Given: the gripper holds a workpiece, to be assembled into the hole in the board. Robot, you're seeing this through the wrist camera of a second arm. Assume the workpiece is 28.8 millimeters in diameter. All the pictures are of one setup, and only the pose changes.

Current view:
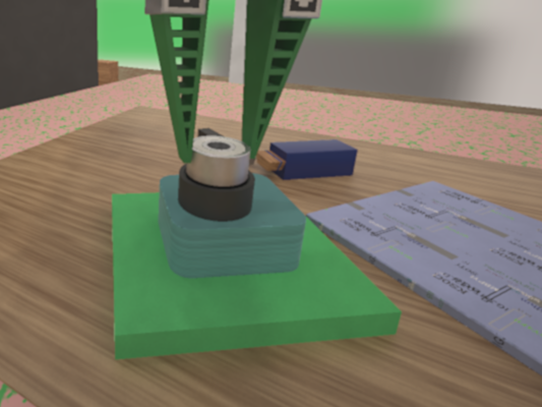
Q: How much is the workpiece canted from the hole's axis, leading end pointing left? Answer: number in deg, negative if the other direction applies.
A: 0

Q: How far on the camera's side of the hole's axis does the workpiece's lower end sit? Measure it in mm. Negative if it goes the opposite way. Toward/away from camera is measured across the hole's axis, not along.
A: 0.0

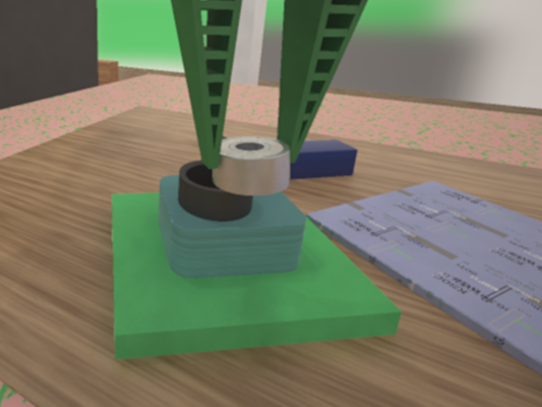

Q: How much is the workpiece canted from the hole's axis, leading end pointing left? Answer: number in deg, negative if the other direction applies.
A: -6

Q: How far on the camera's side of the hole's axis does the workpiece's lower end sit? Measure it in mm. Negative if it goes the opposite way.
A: 25.5

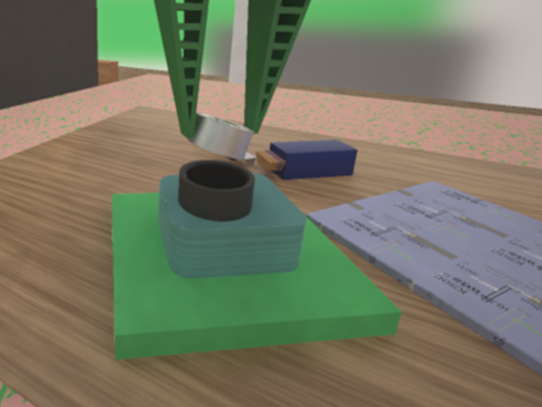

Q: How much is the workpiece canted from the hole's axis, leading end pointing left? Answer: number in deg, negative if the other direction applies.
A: 14

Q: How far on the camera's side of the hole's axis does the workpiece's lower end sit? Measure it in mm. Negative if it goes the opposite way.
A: -4.0

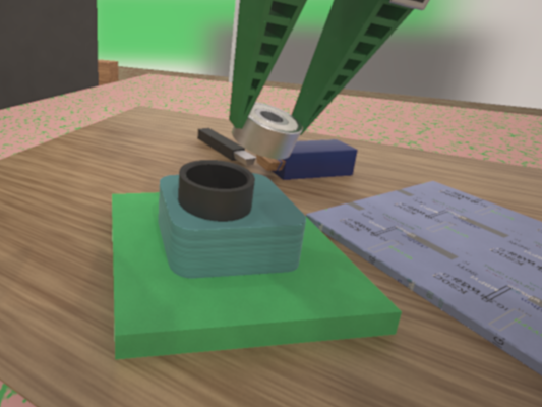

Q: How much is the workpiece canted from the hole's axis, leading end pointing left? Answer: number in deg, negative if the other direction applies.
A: 14

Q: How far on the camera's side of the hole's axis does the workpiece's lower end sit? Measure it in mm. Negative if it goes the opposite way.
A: -9.6

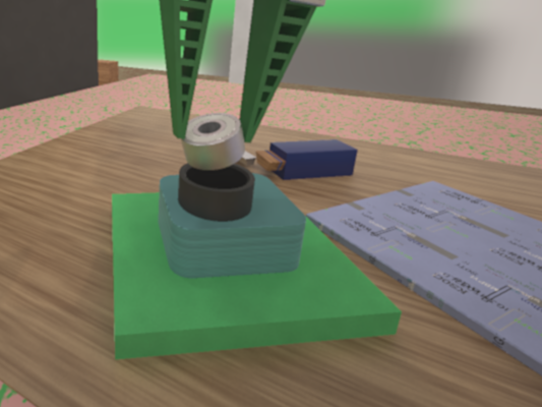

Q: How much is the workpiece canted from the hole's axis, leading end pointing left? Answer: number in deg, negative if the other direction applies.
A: -14

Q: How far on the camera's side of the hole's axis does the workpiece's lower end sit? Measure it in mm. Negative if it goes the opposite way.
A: -3.4

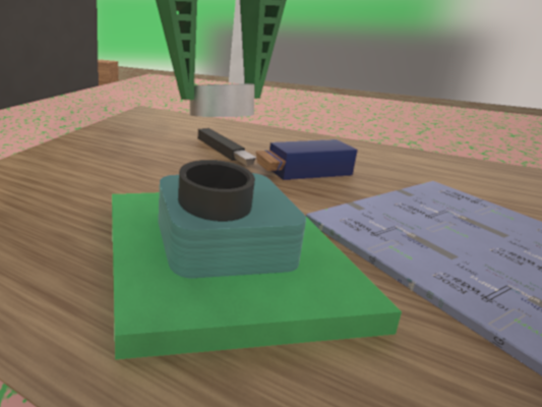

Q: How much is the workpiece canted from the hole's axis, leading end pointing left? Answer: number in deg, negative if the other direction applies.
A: -5

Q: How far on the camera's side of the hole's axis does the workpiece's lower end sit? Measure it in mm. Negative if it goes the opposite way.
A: 0.0

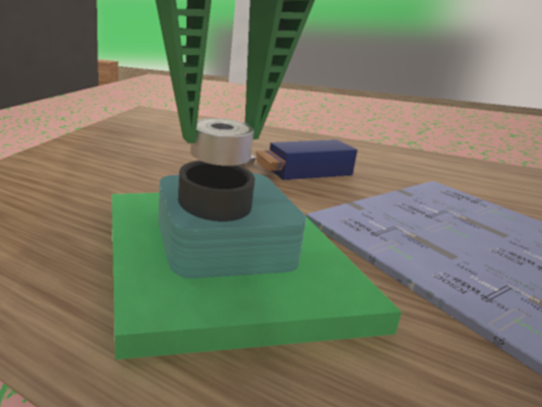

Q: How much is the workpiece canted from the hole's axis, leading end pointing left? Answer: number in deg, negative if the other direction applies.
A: 0

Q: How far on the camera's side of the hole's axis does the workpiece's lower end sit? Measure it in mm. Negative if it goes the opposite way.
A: -4.0

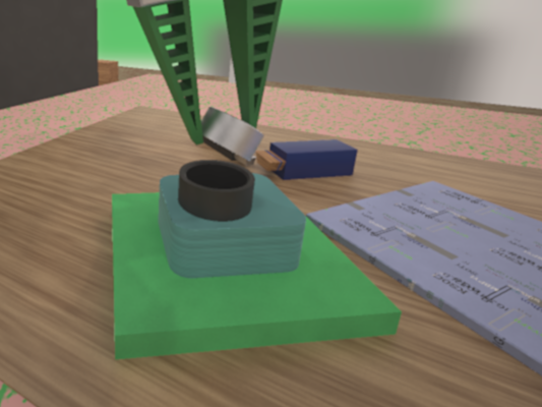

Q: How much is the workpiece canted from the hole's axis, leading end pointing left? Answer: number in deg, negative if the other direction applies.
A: 24

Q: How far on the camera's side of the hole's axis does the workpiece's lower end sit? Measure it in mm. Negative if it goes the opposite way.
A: -2.1
